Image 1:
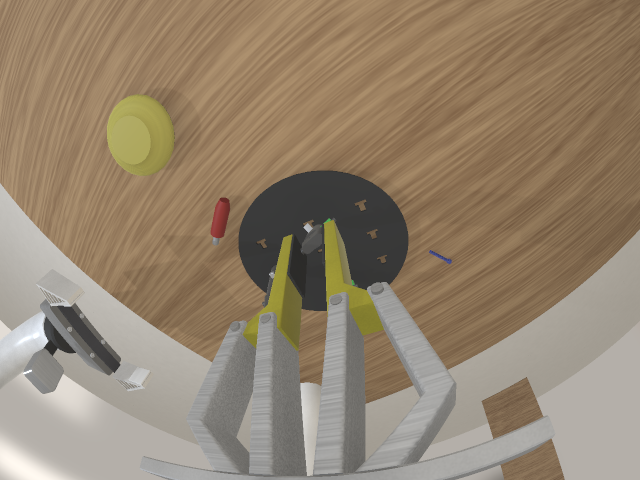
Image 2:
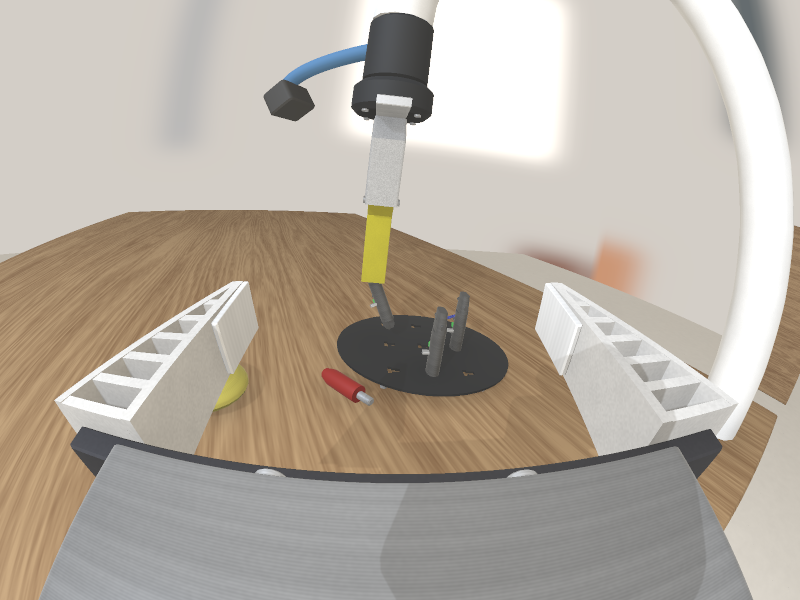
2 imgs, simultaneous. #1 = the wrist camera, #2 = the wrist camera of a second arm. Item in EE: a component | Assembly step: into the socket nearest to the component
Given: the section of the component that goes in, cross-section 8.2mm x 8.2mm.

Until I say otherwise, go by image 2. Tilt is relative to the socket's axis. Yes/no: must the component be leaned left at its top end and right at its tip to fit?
no

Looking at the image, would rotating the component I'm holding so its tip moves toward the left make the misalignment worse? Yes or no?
No

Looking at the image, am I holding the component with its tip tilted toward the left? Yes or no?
No

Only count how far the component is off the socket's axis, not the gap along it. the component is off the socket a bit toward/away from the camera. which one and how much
away, 5.7 mm

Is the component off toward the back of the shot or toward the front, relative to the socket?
Toward the back

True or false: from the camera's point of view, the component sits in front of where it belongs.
False

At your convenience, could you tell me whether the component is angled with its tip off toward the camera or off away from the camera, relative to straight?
Toward

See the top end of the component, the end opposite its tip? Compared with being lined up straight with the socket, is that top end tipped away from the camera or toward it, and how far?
Away from the camera, 7 degrees.

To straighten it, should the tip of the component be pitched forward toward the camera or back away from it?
The tip should be pitched back away from the camera.
